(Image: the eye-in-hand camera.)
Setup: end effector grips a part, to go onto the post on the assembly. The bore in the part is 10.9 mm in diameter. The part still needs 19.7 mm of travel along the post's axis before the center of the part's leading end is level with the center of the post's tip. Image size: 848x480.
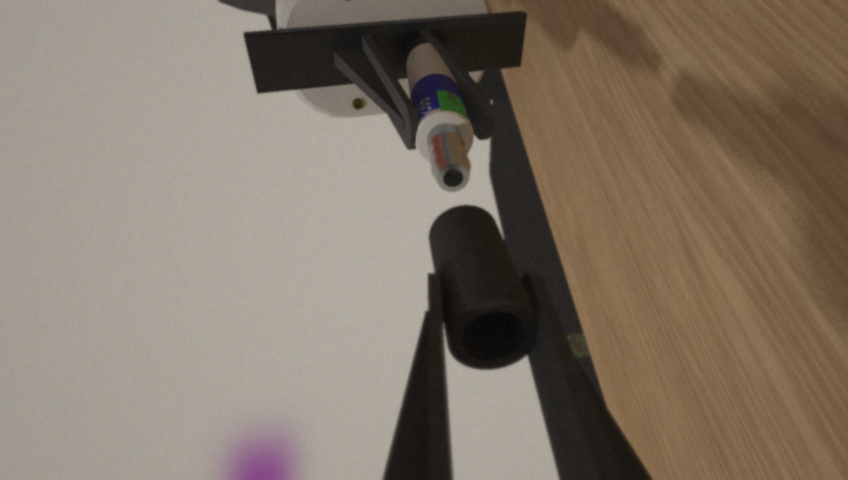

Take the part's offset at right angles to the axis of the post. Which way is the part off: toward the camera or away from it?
Away from the camera, 2.6 mm.
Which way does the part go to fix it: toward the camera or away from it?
Toward the camera, 2.6 mm.
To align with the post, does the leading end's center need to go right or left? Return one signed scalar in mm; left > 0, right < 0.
-0.6
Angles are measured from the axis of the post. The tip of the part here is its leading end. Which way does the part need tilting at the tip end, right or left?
Right
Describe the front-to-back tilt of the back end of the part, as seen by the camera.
Leaning toward the camera
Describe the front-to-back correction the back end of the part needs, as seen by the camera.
Leaning away from the camera
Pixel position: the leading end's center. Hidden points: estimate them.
(463, 234)
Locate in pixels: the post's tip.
(453, 178)
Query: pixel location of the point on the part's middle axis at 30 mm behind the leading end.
(491, 328)
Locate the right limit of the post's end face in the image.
(469, 174)
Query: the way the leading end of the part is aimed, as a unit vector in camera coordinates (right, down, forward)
[-0.09, -0.53, 0.84]
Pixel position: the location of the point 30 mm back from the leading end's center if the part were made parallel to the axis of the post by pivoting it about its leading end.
(486, 342)
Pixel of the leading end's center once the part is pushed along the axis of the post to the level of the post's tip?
(452, 187)
